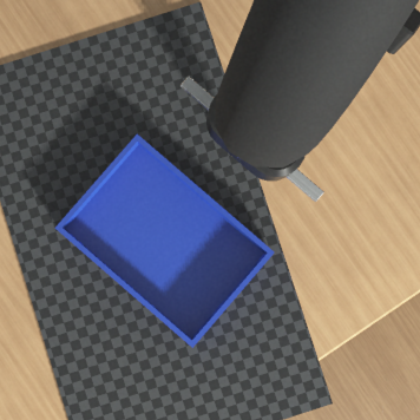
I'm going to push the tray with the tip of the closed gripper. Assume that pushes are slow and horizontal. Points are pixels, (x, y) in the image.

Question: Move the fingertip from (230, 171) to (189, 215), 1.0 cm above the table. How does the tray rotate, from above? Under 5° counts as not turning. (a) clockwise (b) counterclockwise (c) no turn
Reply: c
